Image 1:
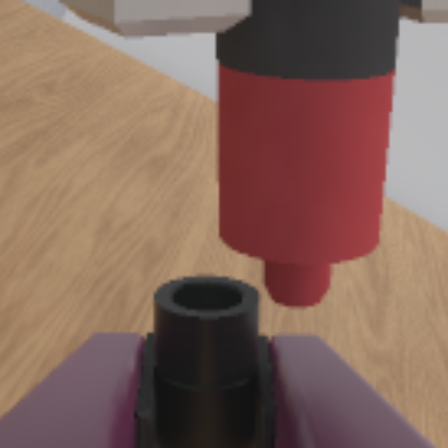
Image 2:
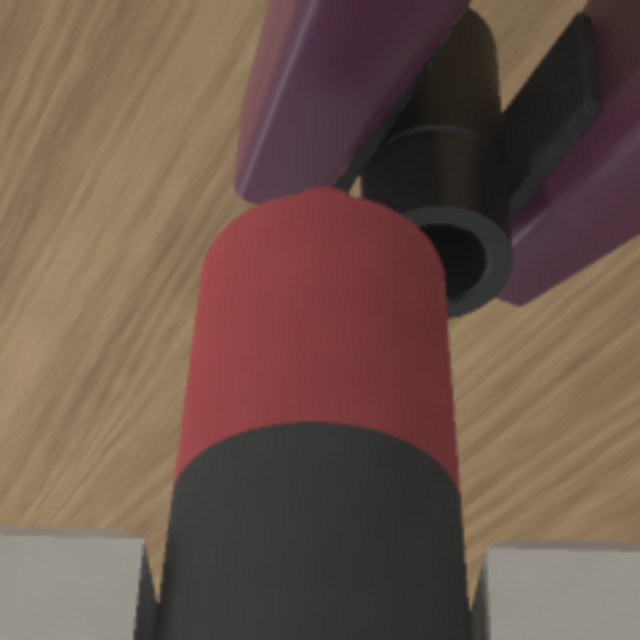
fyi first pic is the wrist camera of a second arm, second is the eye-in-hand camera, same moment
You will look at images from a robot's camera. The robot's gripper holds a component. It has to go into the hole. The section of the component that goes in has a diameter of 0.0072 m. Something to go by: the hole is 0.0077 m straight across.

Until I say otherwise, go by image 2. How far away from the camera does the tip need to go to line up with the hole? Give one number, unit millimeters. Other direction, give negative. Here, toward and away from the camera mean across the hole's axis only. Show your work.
Image 2: tip at (324, 218), hole at (436, 266)
Image 1: tip at (296, 297), hole at (207, 295)
Let g be the gap along the axis, d the offset away from image 2's camera, and s the offset to the right in image 2
s ≈ -8.2 mm
In image 2 it looks -3.8 mm out along the axis: 0.7 g + 0.71 d + 0.04 s = -3.8
In image 1 it looks -0.1 mm out along the axis: 0.92 g + 0.34 d - 0.19 s = -0.1
Solving: g = 0.0 mm, d = -4.9 mm
Final answer: 4.9
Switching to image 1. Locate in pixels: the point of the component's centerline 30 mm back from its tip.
(307, 16)
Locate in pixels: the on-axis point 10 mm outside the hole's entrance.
(208, 206)
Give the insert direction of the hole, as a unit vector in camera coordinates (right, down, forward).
[-0.01, 0.89, 0.46]
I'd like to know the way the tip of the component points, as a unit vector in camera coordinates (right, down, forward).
[-0.01, 0.89, 0.46]
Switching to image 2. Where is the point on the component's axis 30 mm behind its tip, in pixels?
(314, 578)
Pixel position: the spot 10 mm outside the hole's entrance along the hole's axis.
(439, 370)
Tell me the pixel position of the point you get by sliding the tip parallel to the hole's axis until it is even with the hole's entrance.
(324, 216)
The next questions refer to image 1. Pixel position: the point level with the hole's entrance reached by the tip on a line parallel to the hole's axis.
(296, 298)
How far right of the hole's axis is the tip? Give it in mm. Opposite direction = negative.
9.6
